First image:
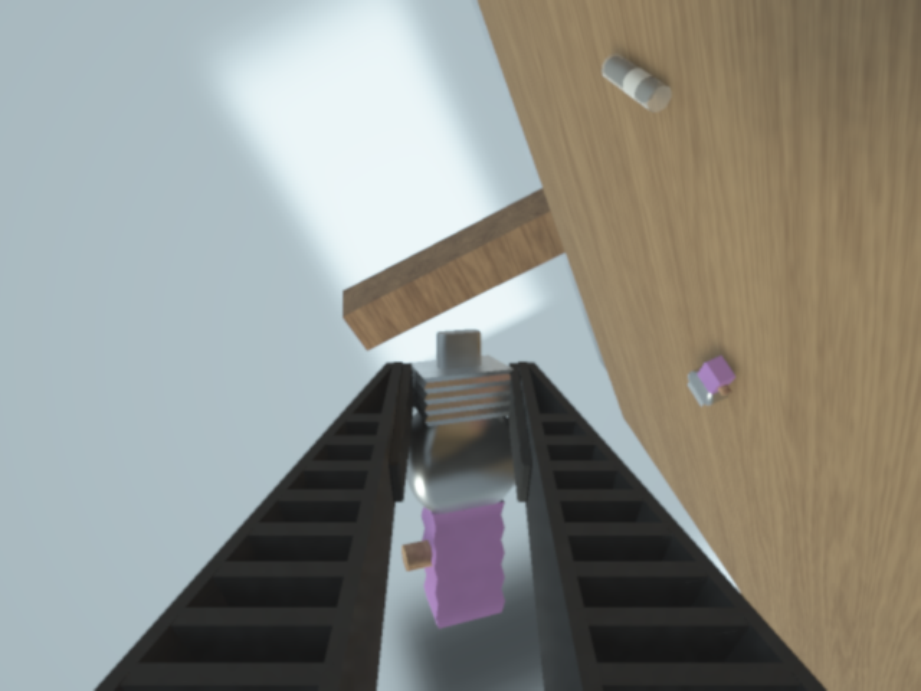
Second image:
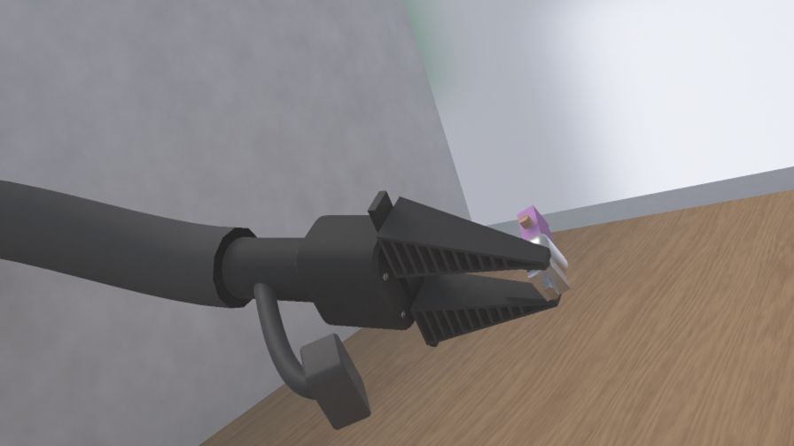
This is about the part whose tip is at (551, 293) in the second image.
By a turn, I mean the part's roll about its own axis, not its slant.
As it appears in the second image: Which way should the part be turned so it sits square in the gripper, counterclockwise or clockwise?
clockwise
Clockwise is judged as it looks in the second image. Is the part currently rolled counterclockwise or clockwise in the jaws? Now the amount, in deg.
counterclockwise, 18°
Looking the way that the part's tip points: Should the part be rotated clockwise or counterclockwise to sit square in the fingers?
counterclockwise
